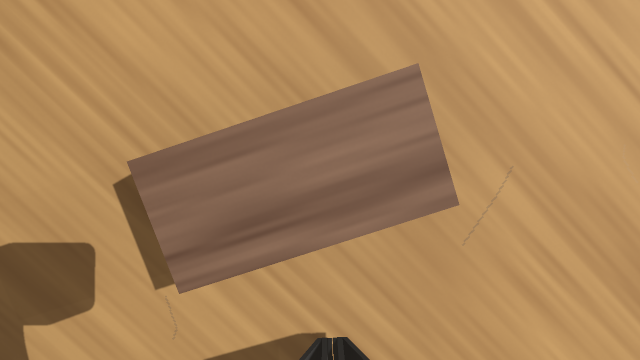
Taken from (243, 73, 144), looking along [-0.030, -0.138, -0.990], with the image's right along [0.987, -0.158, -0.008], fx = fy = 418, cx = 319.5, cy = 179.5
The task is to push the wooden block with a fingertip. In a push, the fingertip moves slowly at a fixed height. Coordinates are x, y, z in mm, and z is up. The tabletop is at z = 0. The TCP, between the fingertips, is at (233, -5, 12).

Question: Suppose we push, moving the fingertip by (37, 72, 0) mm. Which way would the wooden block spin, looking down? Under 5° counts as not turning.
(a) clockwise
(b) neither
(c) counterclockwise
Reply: c
